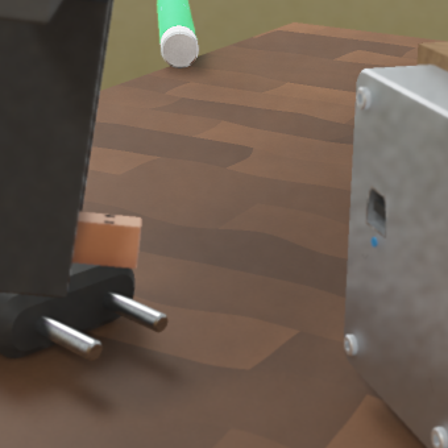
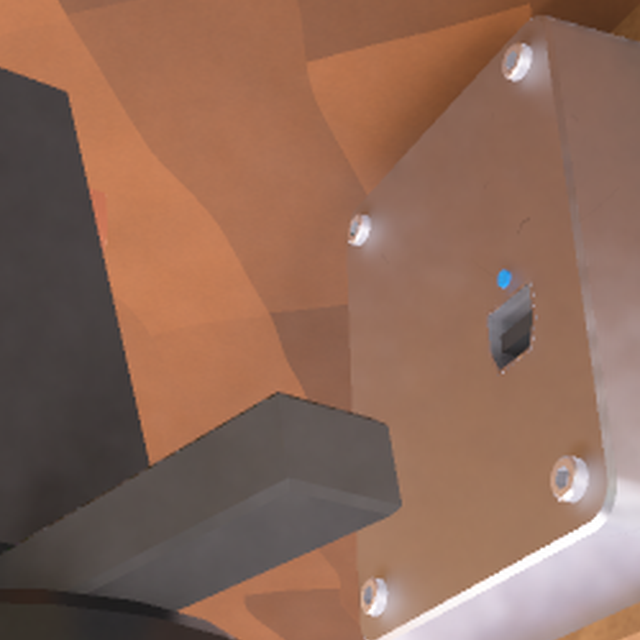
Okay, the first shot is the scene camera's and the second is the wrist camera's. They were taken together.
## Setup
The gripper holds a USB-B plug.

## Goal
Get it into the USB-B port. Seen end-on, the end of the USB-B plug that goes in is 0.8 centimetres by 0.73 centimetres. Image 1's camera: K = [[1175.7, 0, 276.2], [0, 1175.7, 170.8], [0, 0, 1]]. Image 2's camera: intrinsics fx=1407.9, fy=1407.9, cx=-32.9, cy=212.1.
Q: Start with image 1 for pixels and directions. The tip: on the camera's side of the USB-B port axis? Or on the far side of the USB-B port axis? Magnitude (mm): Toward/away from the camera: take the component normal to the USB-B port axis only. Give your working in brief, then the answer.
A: Image 1: tip at (139, 241), USB-B port at (376, 210)
Image 2: tip at (87, 240), USB-B port at (511, 329)
Let g be the gap along the axis, d the offset away from image 1's camera, and s the offset downward in image 1
s ≈ 1.0 mm
In image 1 it looks 42.7 mm out along the axis: 0.91 g + 0.42 d = 42.7
In image 2 it looks 1.5 mm across the axis (down is positive): -0.84 d - 0.55 s = 1.5
Solving: g = 48.0 mm, d = -2.4 mm
So: 2.4 mm to the camera's side
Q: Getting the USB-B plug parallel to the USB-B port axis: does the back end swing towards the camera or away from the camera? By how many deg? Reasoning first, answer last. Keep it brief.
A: If it were straight, the USB-B plug would be seen about 77° from end-on
It's seen about 89° from end-on
Its back end leans 89 - 77 = 12° away from the camera, so its tip points towards the camera
So: 12° towards
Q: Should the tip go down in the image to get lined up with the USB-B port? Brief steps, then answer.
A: Tip at (139, 241), USB-B port at (376, 210)
Gap along the axis ≈ 48.2 mm
Pushed straight in, it lands at (382, 215)
Its miss has a component of 5.2 px down in the image
Scale that way ≈ 5.16 px/mm
Offset = 5.2 / 5.16 = 1.0 mm
So: no
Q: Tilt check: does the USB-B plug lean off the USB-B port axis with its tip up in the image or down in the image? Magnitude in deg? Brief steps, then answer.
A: Tip at (139, 241)
10 mm back along its center line: (83, 236)
If it were straight, that would be at (84, 247)
The difference has a component of 11.4 px up in the image
At about 5.65 px/mm, that's 11.4 / 5.65 = 2.0 mm
Its back end leans asin(2.0 / 10) = 12° that way, so its tip points down in the image
So: 12° down
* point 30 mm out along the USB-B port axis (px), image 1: (231, 226)
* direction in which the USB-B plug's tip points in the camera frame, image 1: [0.99, 0.10, 0.13]
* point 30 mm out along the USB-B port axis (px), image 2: (257, 267)
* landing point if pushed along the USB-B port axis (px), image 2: (497, 340)
